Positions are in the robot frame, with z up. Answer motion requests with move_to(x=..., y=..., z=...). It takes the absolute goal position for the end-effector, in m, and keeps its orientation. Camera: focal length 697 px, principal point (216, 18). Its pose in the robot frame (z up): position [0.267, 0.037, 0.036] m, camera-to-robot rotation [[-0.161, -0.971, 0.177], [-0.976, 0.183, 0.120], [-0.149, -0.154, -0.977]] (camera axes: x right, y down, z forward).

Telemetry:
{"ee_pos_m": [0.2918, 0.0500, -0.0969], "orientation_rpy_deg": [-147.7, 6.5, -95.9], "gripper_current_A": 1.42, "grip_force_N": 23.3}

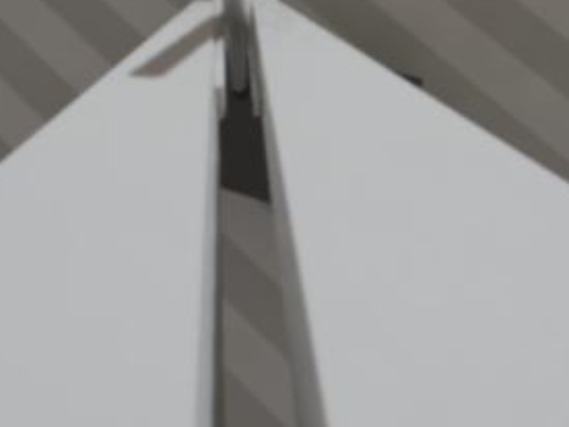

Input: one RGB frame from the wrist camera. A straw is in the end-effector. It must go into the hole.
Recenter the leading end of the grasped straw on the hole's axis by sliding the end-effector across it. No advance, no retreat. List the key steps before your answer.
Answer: Now at [0.2918, 0.0500, -0.0969]
Move by [-0.0018, -0.0003, 0.0000]
x: 0.2918 - 0.0018 = 0.2900
y: 0.0500 - 0.0003 = 0.0497
z: -0.0969 + 0.0000 = -0.0969
Final answer: move_to(x=0.2900, y=0.0497, z=-0.0969)
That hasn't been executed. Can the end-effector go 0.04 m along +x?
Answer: move_to(x=0.3318, y=0.0500, z=-0.0969)
